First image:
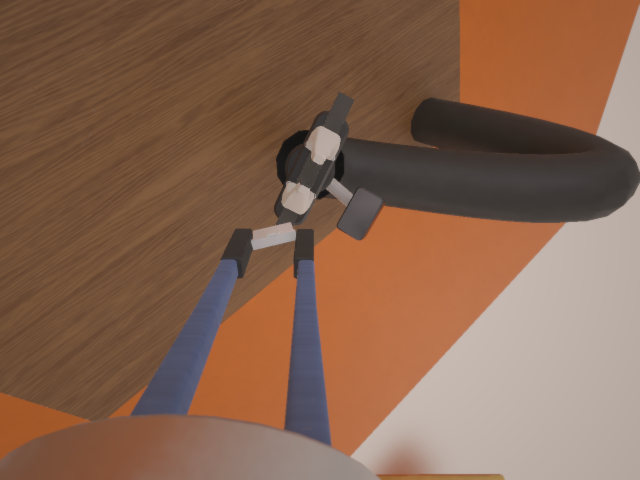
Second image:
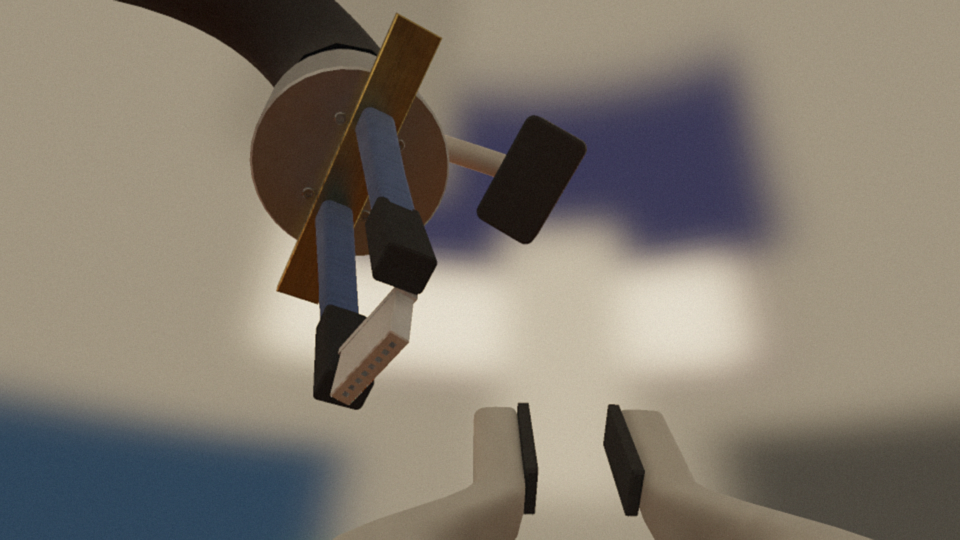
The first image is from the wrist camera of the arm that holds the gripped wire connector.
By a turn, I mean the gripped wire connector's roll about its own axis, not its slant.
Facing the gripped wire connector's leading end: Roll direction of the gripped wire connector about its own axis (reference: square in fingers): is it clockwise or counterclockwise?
clockwise
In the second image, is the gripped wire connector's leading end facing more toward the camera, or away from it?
toward
